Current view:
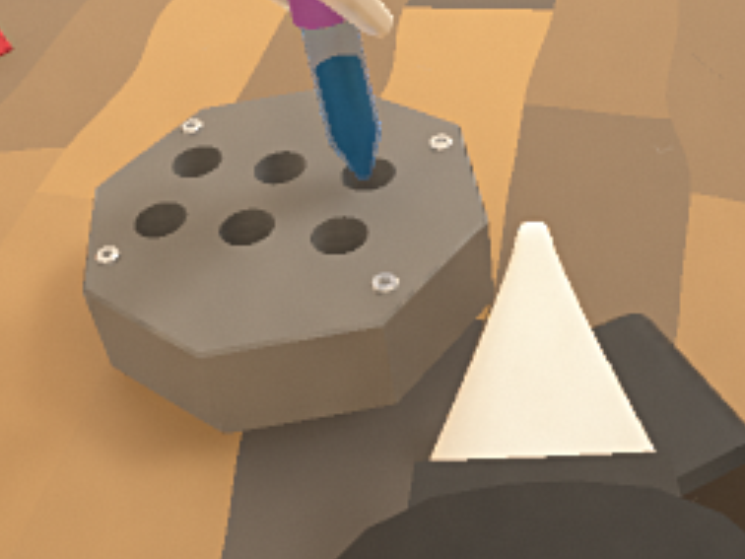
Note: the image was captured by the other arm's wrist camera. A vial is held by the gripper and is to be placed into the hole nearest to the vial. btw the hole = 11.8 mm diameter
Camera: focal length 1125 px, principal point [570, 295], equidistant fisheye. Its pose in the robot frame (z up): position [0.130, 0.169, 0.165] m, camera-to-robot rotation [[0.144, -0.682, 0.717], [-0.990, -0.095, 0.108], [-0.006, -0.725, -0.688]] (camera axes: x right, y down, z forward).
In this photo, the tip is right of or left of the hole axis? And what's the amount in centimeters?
Left, 0.1 cm

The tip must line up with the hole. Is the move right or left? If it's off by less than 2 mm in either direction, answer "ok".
ok

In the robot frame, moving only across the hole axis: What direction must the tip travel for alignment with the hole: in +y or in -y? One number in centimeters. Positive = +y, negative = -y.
0.1

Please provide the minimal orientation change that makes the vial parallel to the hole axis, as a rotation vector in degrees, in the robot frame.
[6, -3, 0]

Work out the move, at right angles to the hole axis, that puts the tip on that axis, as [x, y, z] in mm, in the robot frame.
[3.5, 0.5, 0.0]

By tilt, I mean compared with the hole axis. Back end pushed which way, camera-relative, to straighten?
Toward the camera.

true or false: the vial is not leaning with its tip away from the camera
true

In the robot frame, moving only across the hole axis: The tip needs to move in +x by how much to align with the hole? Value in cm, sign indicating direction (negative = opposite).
0.3

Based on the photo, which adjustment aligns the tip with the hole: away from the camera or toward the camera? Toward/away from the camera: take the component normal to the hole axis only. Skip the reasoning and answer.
Away

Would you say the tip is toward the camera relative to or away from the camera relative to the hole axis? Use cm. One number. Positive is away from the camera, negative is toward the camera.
-0.3
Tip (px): [364, 176]
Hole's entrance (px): [368, 174]
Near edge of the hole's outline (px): [370, 190]
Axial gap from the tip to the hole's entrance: 0.2 cm
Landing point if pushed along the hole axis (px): [365, 184]
